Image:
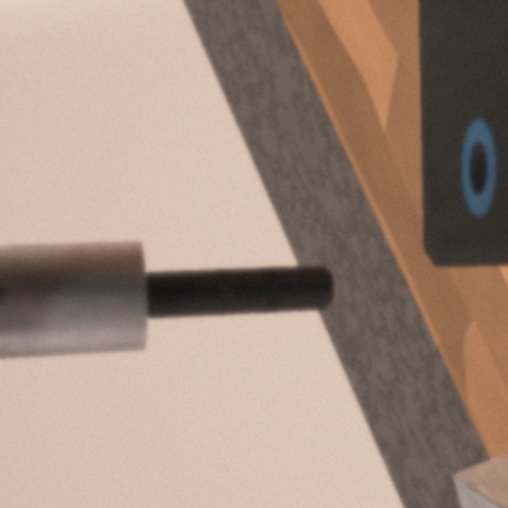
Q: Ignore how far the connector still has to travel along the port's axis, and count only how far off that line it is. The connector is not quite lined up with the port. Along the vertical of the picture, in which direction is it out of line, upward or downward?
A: Downward
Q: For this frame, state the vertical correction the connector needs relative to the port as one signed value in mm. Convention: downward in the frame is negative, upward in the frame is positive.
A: +9.1 mm
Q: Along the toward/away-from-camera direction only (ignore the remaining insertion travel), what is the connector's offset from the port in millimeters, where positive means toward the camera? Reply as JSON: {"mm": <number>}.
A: {"mm": -3.8}
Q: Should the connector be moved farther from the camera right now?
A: No
